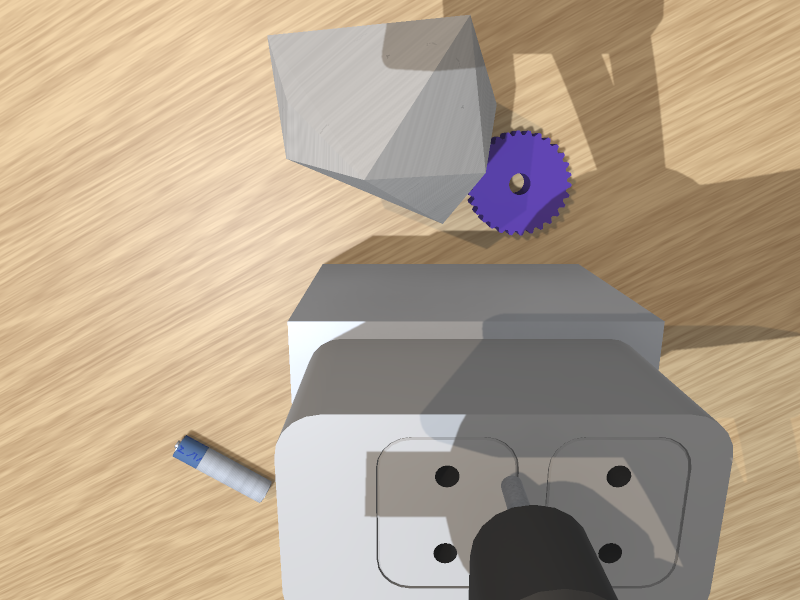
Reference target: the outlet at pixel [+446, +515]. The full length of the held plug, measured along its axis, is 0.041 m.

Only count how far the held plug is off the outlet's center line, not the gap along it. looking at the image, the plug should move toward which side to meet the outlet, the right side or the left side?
the left side
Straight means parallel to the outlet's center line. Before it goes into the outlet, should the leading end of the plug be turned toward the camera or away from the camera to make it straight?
toward
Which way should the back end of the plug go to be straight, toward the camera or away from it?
Away from the camera, by 2°.
